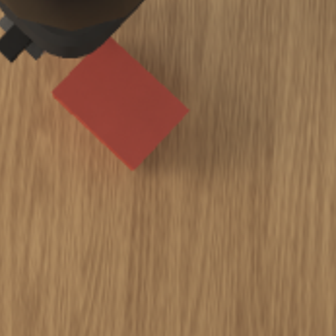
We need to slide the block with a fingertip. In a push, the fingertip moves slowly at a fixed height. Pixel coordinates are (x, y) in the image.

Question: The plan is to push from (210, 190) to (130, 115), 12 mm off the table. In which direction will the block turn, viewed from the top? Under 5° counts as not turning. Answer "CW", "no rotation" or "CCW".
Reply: no rotation
